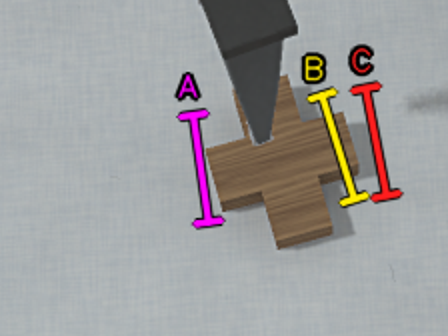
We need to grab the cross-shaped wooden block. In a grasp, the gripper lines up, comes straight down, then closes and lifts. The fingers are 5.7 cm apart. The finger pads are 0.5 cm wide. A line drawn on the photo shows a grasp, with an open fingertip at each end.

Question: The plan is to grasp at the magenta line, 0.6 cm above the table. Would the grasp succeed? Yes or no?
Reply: No
